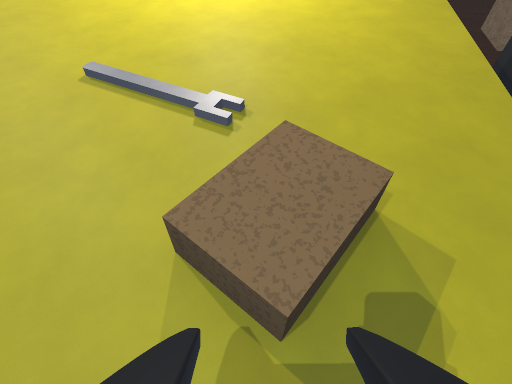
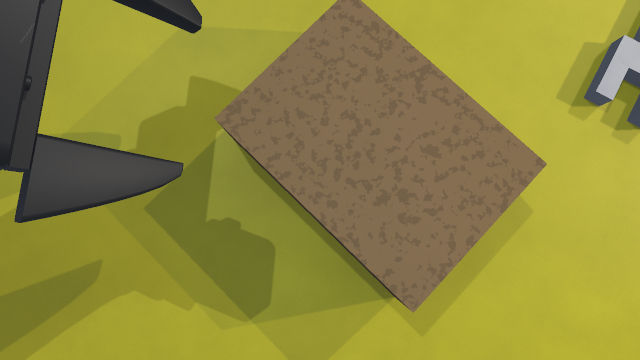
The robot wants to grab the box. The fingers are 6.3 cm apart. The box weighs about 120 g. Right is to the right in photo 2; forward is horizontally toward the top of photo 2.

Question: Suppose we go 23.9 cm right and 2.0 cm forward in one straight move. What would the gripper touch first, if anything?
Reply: Nothing
